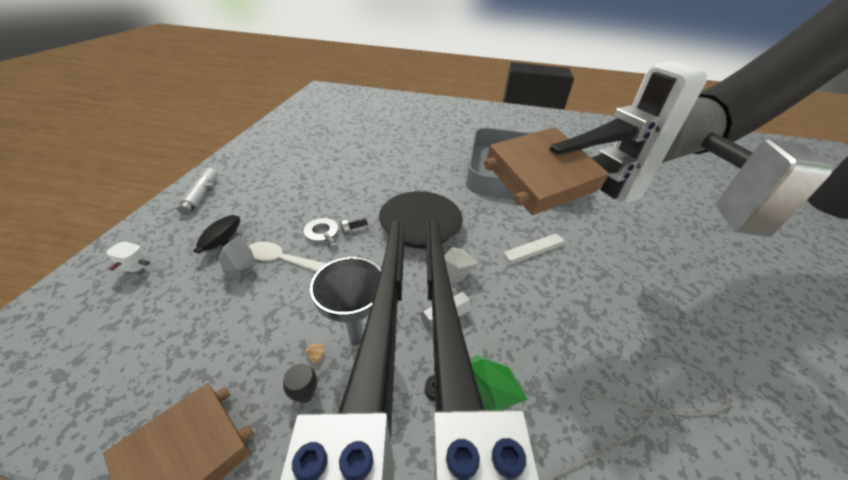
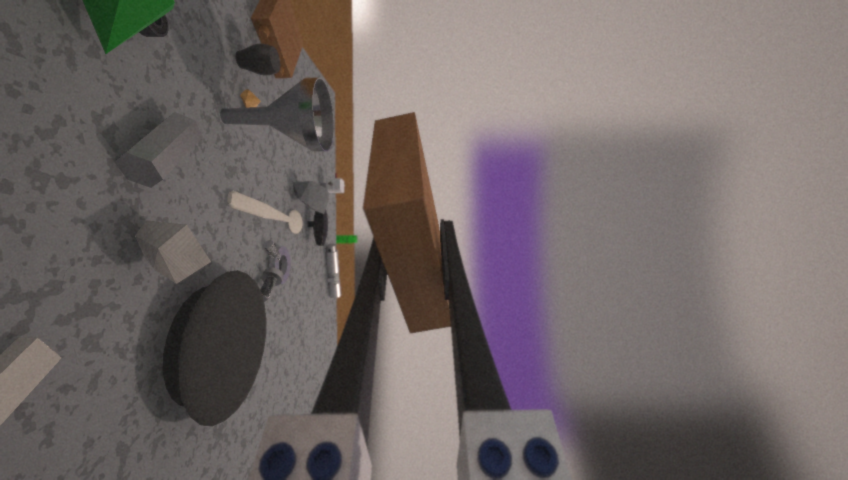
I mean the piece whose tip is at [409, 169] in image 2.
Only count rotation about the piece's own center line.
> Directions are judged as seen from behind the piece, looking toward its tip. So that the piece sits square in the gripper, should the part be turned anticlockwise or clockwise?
Clockwise
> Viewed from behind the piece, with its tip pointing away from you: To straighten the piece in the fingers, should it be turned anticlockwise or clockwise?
Clockwise
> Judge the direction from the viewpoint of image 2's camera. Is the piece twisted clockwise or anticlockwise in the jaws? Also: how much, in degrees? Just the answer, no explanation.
Anticlockwise, 11°
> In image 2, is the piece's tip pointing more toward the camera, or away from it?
Away
